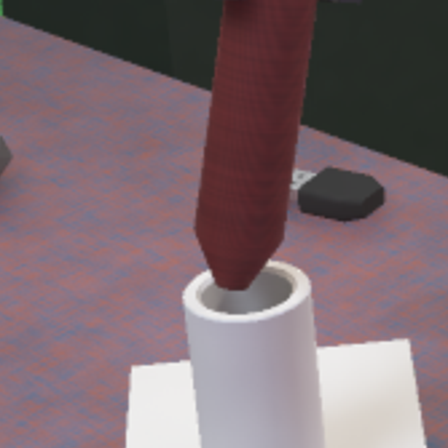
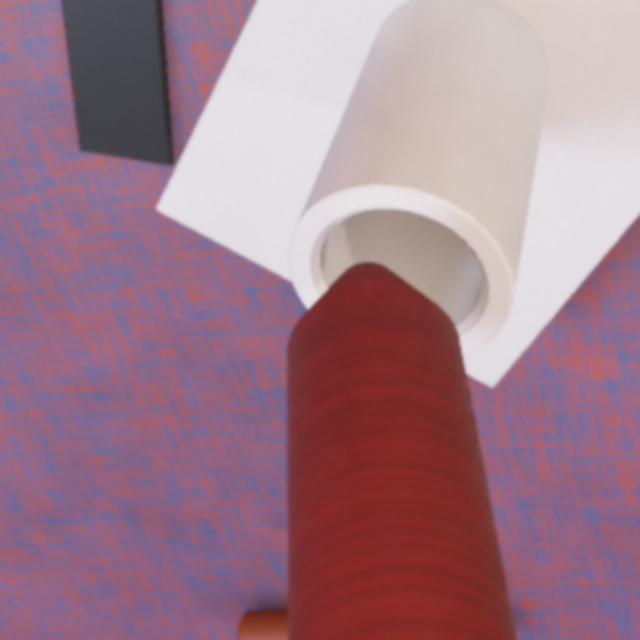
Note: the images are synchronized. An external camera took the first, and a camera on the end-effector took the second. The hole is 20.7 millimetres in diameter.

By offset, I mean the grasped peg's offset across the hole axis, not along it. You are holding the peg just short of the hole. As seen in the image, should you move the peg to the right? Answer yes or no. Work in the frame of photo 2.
Yes
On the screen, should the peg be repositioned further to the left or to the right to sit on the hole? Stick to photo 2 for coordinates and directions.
It should be repositioned further to the right.
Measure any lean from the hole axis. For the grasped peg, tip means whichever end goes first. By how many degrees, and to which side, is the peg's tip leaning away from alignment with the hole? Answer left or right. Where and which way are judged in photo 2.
15 degrees, left
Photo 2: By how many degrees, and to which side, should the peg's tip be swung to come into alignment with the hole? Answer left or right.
15 degrees, right
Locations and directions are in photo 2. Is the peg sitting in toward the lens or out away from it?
out
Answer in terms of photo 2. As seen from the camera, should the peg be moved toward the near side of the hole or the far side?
near
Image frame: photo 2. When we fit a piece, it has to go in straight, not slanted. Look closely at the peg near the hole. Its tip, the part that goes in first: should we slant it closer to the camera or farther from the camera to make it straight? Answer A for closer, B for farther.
A
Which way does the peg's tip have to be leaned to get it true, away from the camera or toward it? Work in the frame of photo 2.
Toward
